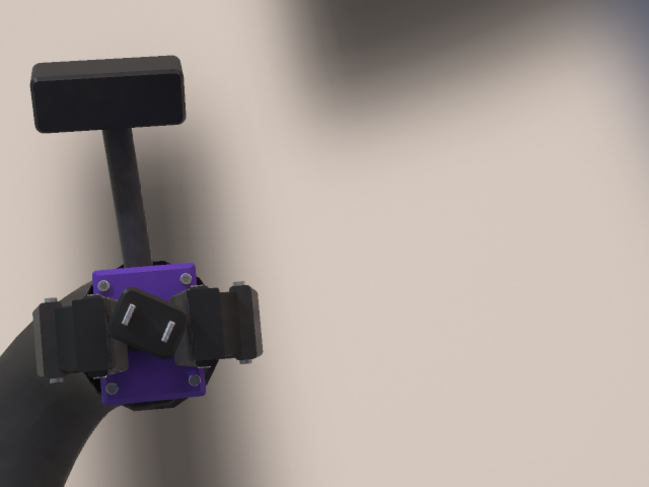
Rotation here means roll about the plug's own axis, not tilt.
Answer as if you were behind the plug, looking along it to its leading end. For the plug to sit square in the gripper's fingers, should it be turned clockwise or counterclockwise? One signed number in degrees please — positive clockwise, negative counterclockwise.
28.6
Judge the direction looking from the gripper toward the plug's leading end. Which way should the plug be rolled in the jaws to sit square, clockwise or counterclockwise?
clockwise
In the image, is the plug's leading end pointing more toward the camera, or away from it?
toward
